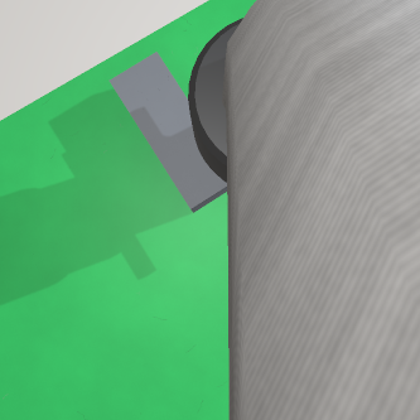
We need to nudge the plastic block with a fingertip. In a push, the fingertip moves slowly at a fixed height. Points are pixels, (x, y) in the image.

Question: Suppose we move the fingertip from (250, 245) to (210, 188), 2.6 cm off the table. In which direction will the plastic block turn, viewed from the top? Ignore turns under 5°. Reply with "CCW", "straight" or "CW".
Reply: straight
